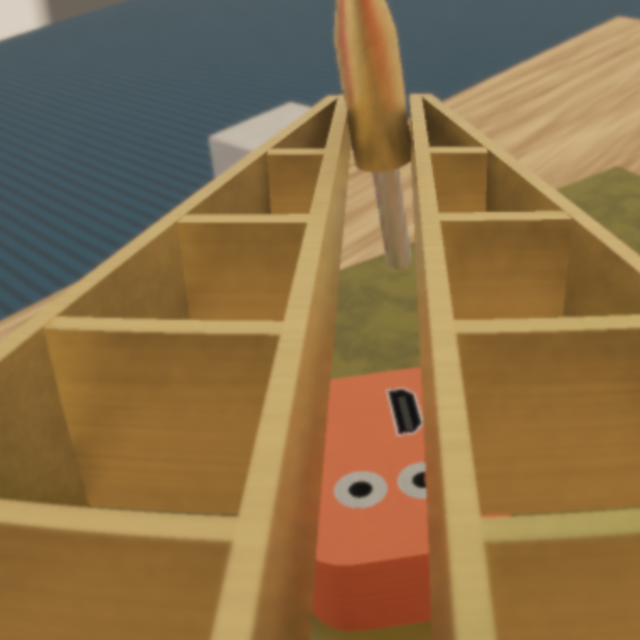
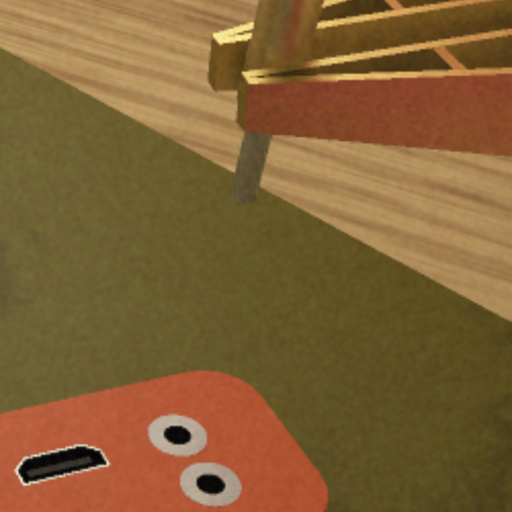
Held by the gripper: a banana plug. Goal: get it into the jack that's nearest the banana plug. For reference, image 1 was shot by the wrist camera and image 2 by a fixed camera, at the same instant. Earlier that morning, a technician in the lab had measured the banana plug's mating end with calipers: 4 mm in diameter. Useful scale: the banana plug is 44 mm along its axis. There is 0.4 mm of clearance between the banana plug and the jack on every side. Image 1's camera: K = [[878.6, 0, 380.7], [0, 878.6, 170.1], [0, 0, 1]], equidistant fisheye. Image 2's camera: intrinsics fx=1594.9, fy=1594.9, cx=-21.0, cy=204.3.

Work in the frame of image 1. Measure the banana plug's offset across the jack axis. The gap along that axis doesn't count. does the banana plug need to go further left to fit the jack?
no
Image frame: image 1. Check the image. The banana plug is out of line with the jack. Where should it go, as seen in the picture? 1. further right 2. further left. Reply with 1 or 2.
1
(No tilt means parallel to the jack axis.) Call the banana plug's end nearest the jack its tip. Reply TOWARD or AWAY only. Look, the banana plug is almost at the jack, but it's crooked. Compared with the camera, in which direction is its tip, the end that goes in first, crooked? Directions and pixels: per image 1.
AWAY
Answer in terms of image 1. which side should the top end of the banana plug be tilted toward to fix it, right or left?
right
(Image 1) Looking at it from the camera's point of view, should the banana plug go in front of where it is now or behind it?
behind
